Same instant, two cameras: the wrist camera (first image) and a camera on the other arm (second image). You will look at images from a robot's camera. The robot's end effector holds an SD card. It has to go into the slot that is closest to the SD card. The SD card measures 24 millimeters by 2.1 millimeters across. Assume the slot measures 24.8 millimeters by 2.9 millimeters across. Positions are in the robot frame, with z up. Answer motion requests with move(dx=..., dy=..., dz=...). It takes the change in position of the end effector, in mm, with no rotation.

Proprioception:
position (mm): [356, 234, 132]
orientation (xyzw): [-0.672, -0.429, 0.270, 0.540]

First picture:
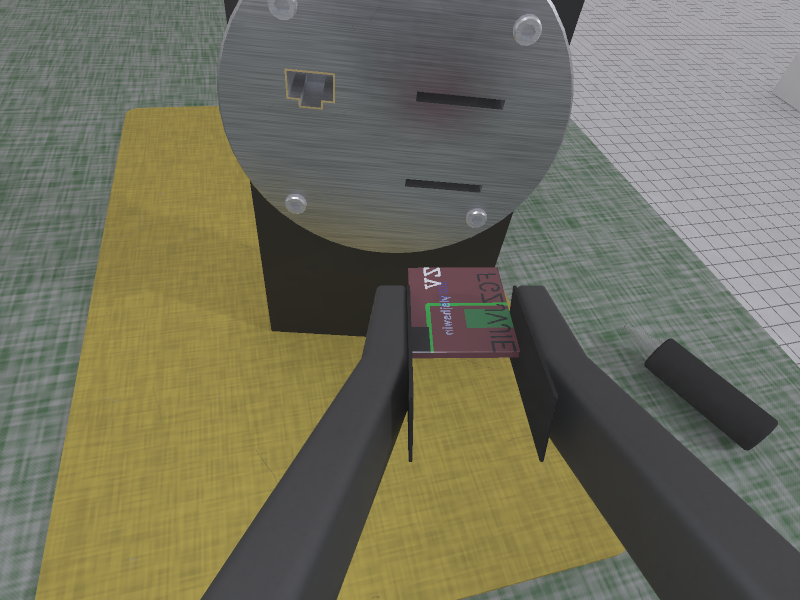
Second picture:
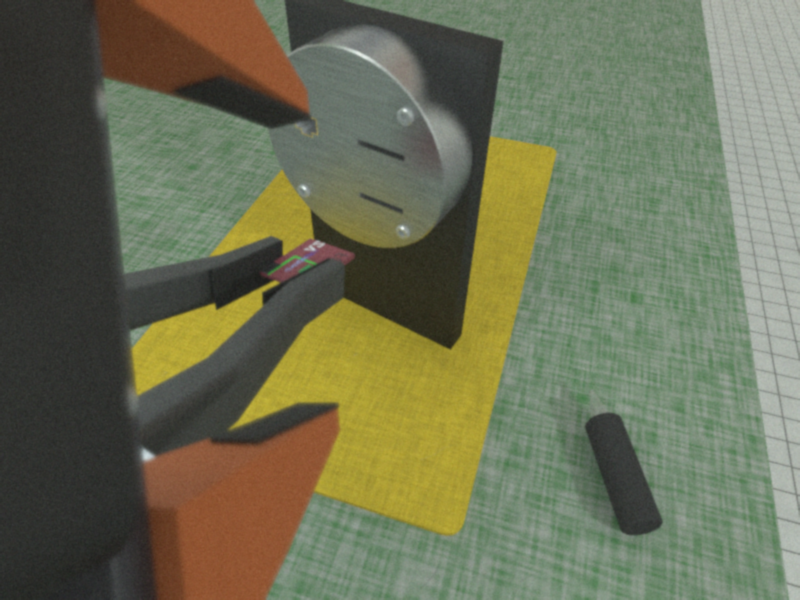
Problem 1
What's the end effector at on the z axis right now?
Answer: 132 mm
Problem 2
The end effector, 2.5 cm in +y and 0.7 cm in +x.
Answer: move(dx=7, dy=25, dz=0)
